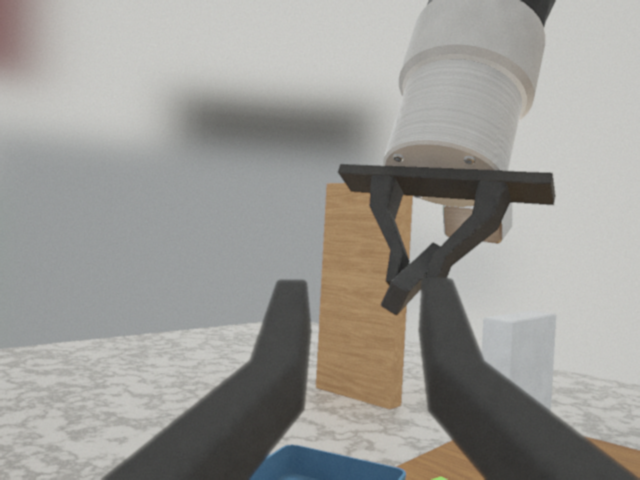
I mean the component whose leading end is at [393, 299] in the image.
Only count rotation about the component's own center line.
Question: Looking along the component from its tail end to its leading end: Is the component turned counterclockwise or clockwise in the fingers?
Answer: Counterclockwise
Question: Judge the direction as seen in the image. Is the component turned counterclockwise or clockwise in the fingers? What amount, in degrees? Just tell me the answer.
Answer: Clockwise, 25.5°
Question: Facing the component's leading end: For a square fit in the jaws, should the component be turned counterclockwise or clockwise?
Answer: Counterclockwise
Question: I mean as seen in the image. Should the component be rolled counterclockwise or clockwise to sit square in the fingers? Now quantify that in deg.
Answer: Counterclockwise, 25.5°
